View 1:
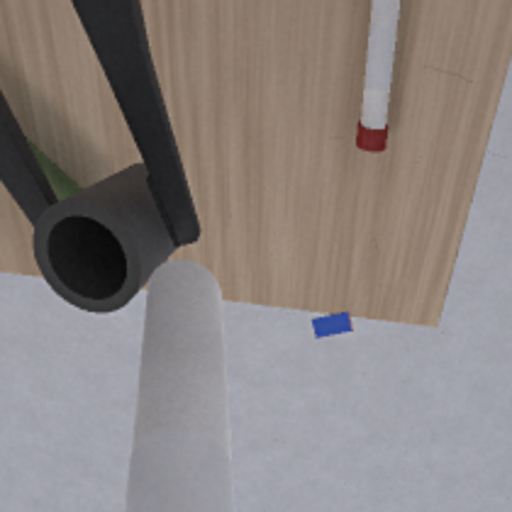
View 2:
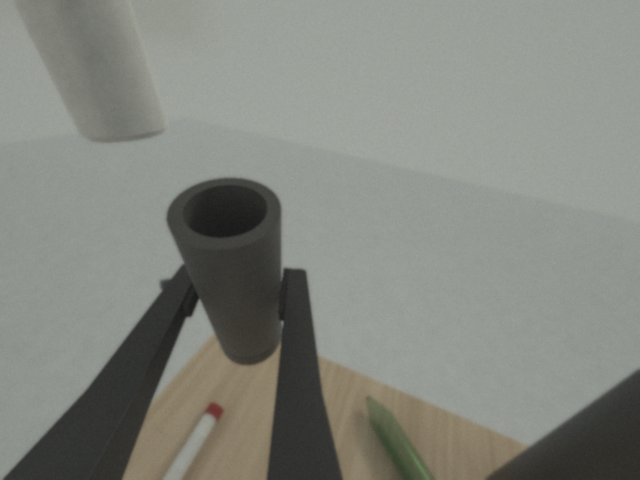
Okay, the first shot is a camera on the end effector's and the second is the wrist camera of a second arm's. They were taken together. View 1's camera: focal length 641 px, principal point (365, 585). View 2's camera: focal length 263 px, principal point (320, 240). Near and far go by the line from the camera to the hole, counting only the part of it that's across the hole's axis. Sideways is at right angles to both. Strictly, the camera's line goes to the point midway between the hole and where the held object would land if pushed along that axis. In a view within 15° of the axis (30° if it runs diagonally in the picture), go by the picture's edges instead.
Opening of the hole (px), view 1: (87, 259)
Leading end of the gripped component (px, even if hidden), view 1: (185, 294)
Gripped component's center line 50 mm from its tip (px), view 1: (182, 456)
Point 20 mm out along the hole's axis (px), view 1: (51, 287)
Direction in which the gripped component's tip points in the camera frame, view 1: [-0.17, -0.75, 0.64]
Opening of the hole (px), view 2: (226, 208)
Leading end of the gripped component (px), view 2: (128, 133)
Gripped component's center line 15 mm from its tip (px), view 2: (86, 28)
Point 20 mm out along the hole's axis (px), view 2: (203, 92)
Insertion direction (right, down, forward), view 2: [-0.10, 0.68, 0.73]
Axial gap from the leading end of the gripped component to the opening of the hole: 8.4 mm
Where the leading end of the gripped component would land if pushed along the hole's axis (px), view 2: (145, 173)
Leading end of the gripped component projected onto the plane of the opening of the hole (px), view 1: (193, 282)
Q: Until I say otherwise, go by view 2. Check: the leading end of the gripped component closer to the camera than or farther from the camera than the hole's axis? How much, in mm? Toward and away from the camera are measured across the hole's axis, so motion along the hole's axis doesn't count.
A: Farther, 16.7 mm
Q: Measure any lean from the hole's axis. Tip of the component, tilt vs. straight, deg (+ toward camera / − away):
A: 13°
